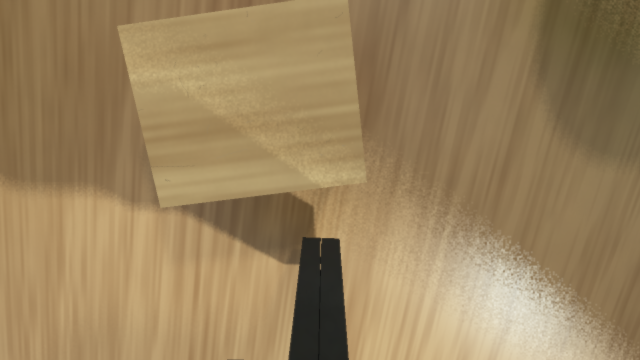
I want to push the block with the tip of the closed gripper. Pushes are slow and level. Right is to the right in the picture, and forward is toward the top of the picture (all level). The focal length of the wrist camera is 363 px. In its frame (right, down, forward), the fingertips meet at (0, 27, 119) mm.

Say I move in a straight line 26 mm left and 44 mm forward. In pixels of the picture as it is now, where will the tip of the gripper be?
(234, 126)

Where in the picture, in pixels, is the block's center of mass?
(264, 104)

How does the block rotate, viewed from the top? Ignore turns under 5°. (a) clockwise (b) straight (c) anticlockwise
a

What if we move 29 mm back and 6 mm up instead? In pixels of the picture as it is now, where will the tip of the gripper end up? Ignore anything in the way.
(319, 351)
